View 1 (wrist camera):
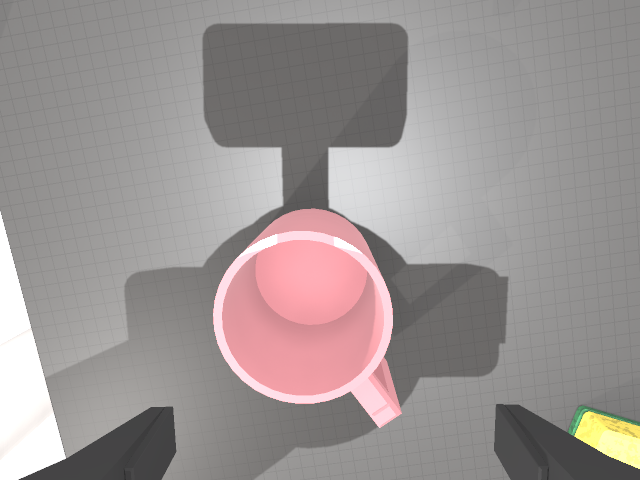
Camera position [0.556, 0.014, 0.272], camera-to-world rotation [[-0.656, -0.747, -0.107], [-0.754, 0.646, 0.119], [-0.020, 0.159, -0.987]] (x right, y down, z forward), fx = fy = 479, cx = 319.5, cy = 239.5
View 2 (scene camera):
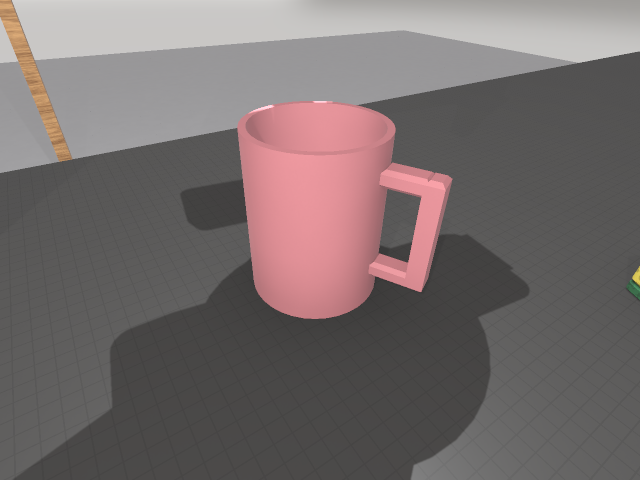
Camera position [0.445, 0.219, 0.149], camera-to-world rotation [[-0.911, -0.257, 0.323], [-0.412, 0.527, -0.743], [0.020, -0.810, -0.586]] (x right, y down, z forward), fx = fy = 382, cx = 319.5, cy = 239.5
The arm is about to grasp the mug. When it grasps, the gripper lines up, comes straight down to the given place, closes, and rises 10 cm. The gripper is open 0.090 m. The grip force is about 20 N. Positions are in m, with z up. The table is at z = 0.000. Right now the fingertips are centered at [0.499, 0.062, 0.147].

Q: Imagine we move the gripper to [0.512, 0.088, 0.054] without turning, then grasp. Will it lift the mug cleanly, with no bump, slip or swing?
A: No

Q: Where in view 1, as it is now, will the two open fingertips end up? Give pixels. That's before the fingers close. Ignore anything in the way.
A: [180, 336] and [367, 334]

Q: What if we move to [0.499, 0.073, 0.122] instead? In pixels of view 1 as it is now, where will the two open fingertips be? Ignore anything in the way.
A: [174, 408] and [442, 406]

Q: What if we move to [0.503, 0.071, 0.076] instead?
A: [205, 344] and [415, 342]
